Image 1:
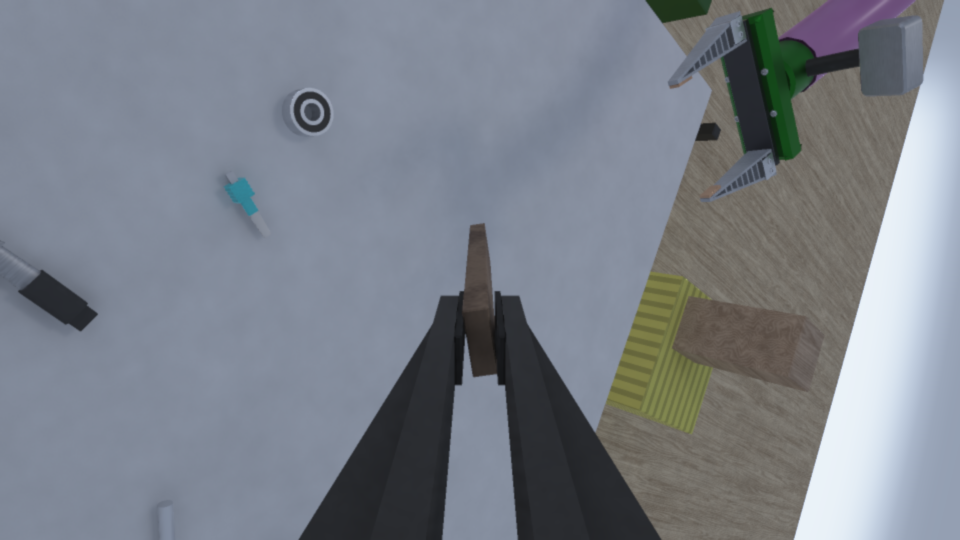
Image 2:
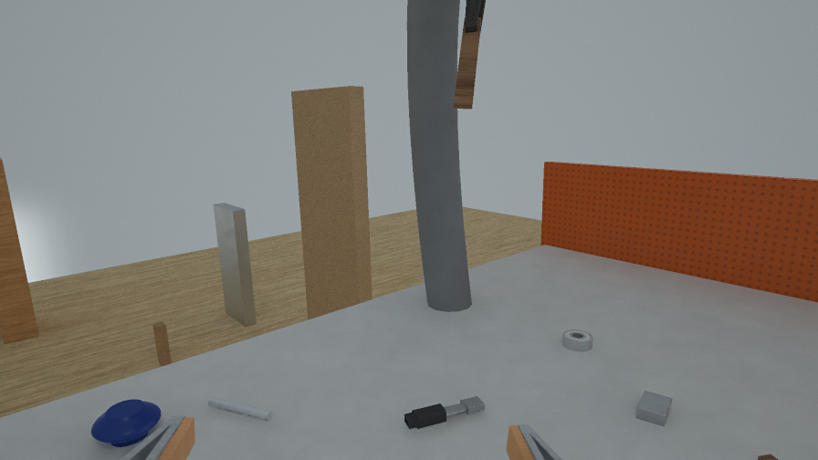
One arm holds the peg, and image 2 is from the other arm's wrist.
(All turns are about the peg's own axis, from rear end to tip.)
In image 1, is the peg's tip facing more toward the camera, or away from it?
Away
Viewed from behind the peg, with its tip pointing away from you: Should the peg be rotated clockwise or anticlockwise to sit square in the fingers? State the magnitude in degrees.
Clockwise, 8°
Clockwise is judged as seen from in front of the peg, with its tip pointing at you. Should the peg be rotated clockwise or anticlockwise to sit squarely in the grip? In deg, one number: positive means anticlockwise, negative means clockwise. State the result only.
8
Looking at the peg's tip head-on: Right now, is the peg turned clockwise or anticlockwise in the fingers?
Clockwise
